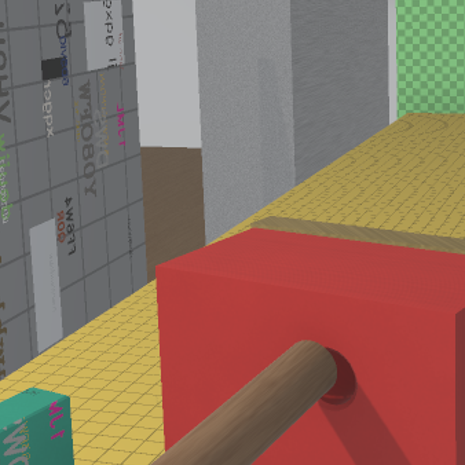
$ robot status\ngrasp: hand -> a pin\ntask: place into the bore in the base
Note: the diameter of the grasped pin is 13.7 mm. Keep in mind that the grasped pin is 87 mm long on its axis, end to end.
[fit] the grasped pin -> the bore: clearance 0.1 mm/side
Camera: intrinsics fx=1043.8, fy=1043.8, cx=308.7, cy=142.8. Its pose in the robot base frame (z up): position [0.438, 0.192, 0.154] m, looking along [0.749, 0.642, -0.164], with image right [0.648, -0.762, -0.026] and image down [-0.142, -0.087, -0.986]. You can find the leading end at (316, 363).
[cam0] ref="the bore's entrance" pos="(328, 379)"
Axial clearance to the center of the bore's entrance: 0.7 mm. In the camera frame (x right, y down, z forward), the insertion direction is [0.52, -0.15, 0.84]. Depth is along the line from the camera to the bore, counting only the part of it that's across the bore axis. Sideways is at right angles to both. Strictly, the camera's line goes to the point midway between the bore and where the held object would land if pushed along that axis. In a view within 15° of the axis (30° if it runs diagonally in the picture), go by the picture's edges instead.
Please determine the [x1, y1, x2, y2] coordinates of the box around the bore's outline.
[304, 351, 353, 406]

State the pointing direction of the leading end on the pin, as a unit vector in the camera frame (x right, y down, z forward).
[0.50, -0.27, 0.83]

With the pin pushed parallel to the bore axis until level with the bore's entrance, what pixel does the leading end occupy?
(317, 362)

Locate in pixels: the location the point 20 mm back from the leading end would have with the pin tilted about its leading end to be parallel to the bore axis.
(270, 391)

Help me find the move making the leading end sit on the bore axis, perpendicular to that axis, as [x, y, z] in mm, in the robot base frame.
[0.5, -3.0, -3.8]

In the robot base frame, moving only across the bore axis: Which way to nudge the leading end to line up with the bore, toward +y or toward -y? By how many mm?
3.0 mm -y

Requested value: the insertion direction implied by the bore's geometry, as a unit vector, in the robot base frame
[0.99, 0.16, 0.00]

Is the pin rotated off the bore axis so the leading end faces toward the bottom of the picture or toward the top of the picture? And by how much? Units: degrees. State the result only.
5.9° up
